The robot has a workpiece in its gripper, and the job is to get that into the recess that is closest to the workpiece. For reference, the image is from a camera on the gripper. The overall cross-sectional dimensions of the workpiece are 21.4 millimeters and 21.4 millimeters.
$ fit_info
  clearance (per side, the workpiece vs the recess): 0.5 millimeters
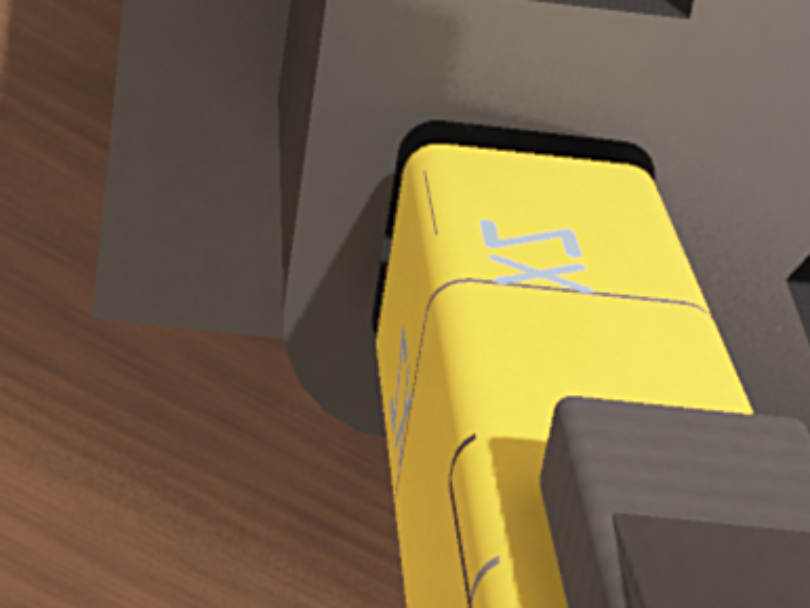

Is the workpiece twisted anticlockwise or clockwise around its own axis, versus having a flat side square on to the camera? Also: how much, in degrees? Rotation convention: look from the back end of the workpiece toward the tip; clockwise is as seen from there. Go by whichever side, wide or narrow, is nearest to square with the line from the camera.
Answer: clockwise, 23 deg
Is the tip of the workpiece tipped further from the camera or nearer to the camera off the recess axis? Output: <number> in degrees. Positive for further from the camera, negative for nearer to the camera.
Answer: 0
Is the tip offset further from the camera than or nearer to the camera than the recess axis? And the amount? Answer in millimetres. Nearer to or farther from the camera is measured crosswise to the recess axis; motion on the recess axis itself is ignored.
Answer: nearer, 0.4 mm
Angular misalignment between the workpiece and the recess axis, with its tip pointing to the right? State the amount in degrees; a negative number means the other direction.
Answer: 0
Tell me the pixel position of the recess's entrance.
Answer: x=511, y=249
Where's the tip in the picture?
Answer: x=513, y=266
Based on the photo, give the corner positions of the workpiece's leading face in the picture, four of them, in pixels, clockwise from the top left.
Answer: x=415, y=147, x=649, y=173, x=605, y=380, x=382, y=357
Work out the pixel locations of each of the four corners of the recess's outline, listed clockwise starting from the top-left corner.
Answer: x=403, y=115, x=662, y=145, x=613, y=375, x=366, y=349
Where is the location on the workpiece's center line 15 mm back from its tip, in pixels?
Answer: x=534, y=347
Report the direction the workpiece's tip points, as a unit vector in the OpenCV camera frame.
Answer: [-0.02, -0.41, 0.91]
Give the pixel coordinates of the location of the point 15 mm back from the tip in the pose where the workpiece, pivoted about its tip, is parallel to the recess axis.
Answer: x=533, y=347
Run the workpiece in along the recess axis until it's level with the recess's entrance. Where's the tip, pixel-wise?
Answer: x=507, y=245
